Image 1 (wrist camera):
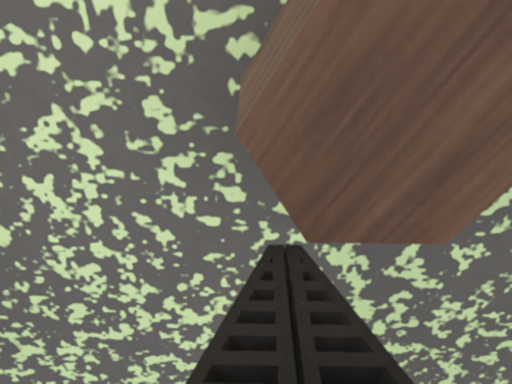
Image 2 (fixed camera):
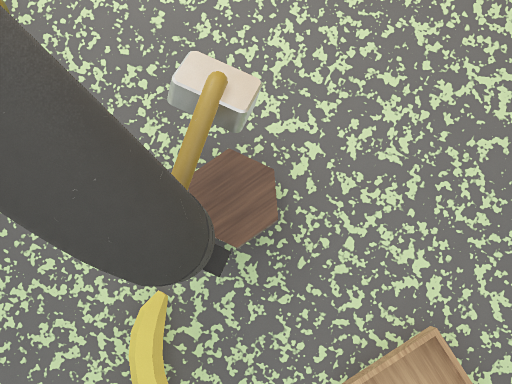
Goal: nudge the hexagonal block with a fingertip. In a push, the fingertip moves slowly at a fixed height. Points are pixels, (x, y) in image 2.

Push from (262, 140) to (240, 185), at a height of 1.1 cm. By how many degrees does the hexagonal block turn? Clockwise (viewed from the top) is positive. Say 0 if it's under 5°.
0
